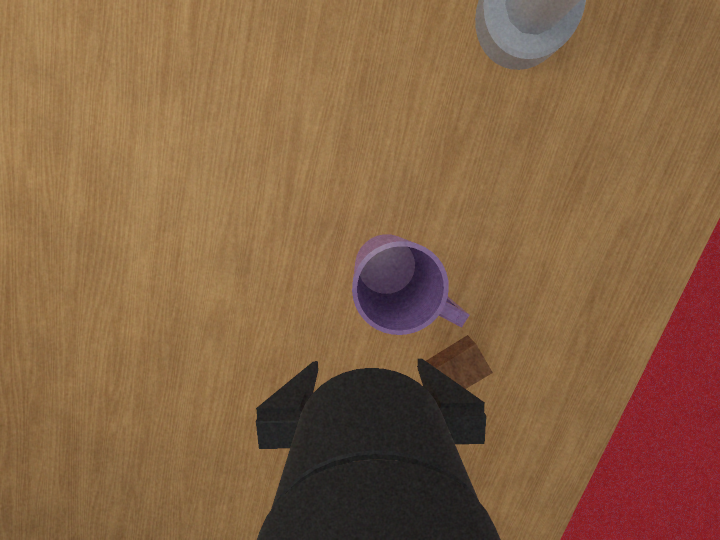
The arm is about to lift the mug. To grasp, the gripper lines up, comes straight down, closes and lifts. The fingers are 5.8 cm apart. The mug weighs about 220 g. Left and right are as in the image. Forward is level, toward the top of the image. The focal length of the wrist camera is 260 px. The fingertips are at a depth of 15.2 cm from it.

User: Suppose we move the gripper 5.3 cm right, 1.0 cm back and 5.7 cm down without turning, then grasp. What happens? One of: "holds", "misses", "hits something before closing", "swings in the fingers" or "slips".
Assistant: misses

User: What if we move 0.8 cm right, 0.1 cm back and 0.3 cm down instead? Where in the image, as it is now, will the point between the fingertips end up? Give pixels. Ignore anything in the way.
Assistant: [380, 362]

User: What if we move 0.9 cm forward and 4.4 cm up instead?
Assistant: [370, 401]

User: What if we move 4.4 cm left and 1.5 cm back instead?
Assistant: [293, 388]

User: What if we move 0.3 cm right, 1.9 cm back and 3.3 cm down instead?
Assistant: [370, 364]
